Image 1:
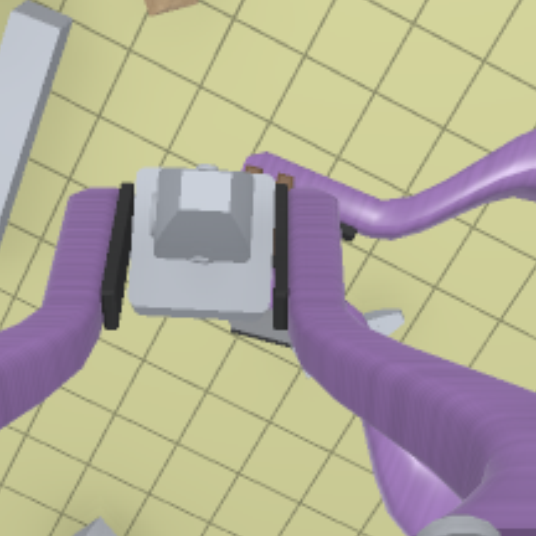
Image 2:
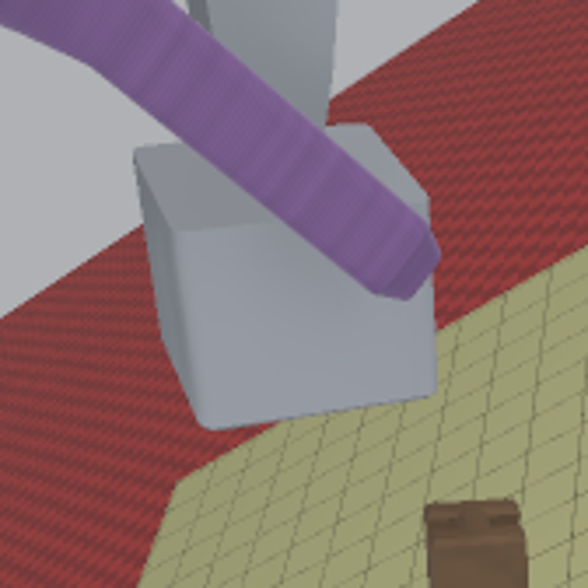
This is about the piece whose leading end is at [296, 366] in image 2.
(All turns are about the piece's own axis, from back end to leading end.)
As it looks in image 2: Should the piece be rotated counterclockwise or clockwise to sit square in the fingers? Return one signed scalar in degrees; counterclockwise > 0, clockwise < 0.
2
